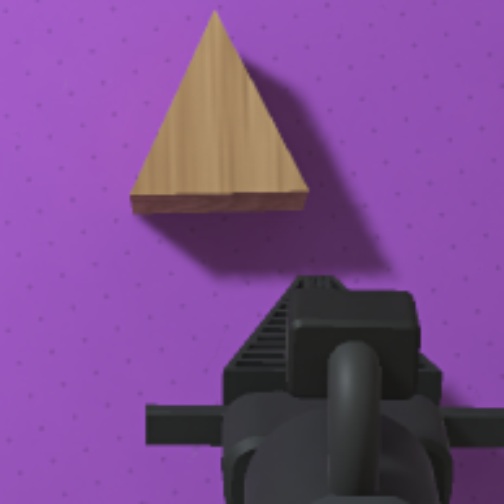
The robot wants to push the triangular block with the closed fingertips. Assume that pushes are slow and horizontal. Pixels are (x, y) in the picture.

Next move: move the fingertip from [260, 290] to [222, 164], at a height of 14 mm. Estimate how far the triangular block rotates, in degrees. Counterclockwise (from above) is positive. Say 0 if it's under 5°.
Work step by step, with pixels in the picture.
In the picture, it goes mostly up.
The center of mass is at [216, 142].
The push's line passes through the center of mass.
Pushing up, through the center of mass, slides it with almost no turn.
Answer: 0
